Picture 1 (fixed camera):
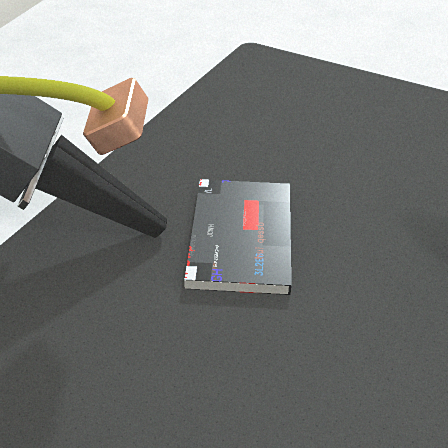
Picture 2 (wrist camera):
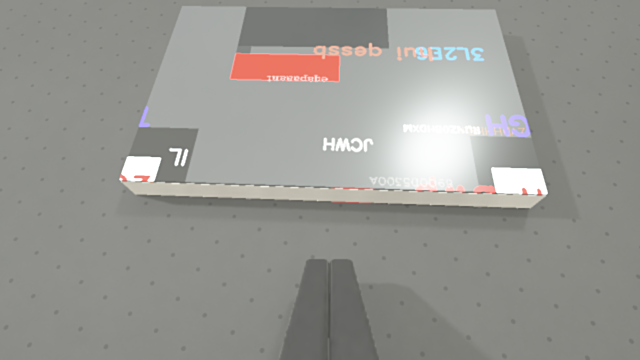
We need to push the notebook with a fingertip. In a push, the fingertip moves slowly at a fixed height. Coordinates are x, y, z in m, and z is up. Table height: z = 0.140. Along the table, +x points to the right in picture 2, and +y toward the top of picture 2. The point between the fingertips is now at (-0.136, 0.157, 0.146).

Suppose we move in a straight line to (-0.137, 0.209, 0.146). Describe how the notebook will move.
It slides along with almost no turn.

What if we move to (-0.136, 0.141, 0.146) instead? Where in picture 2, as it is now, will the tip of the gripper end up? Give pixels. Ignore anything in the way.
(331, 337)
